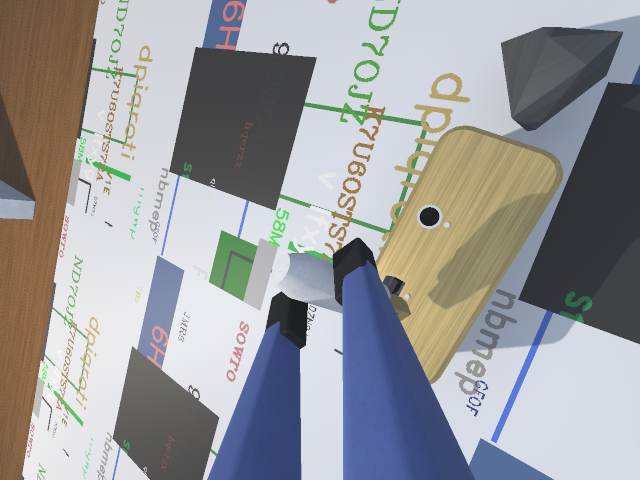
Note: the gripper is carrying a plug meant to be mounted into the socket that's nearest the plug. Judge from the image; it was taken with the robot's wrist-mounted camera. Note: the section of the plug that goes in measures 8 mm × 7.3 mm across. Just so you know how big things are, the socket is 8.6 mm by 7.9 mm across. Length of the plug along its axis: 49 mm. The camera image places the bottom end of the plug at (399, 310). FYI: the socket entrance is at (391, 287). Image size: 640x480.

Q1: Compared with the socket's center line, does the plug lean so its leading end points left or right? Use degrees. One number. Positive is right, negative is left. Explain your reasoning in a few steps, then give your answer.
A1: Leading end at (399, 310)
30 mm back along its center line: (333, 287)
If it were straight, that would be at (370, 333)
The difference has a component of 44.1 px left
At about 3.33 px/mm, that's 44.1 / 3.33 = 13.2 mm
Its rear end leans asin(13.2 / 30) = 26° that way, so its leading end points right
Final answer: 26
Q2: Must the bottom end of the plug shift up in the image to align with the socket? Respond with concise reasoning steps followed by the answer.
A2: Leading end at (399, 310), socket at (391, 287)
Gap along the axis ≈ 11.9 mm
Pushed straight in, it lands at (407, 304)
Its miss has a component of 15.9 px down in the image
Scale that way ≈ 2.61 px/mm
Offset = 15.9 / 2.61 = 6.1 mm
Final answer: yes
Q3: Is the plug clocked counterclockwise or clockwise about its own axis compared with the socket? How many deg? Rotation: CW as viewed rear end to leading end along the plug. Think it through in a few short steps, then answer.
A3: Across its leading end, its midline runs from (396, 301) to (402, 320)
Matched to the socket, that would run from (393, 305) to (406, 316)
So it's rolled about 28° clockwise
Final answer: 28° clockwise
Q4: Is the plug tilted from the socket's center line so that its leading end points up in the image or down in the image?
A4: down
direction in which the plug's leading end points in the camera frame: [0.78, 0.34, 0.52]
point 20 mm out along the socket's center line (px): (374, 295)
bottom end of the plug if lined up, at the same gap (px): (382, 291)
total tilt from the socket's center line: 34°
